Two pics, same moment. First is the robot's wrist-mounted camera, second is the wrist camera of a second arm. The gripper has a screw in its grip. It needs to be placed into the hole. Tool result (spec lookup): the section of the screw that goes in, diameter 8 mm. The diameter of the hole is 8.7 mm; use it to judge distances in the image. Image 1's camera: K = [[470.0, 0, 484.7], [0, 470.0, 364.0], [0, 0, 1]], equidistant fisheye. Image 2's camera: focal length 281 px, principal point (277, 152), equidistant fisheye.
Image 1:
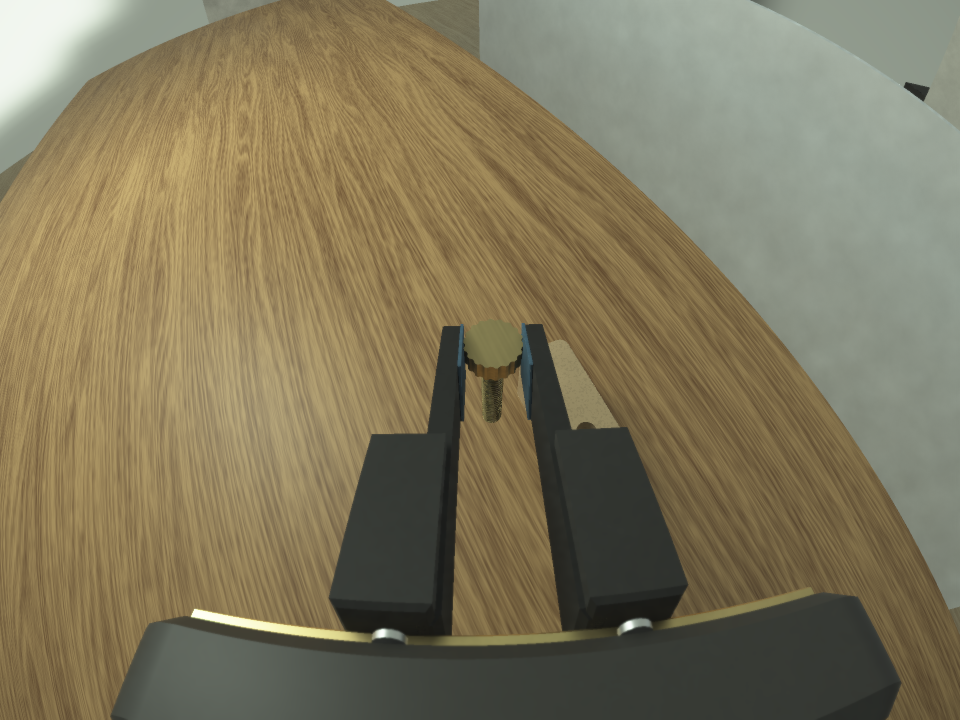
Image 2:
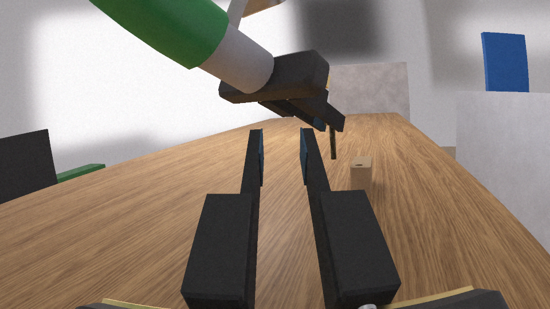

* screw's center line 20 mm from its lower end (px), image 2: (332, 143)
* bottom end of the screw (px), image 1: (491, 414)
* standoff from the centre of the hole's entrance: 2.4 mm
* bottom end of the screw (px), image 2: (333, 159)
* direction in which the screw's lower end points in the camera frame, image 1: [0.00, 0.54, 0.84]
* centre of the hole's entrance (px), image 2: (359, 165)
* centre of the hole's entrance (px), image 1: (586, 431)
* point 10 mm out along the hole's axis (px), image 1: (591, 420)
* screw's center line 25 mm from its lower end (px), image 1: (492, 383)
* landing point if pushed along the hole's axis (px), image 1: (491, 417)
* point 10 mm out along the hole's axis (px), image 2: (358, 156)
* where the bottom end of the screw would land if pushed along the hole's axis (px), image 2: (333, 160)
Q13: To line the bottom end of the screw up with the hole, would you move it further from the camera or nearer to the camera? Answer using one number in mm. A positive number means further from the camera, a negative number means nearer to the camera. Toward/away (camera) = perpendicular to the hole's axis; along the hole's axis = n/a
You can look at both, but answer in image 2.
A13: -25.5
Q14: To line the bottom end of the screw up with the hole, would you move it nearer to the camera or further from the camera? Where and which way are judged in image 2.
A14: nearer
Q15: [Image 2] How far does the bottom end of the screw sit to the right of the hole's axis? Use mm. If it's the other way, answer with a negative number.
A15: -30.1
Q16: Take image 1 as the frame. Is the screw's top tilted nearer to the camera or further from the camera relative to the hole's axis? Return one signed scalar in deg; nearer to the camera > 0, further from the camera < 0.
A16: 0
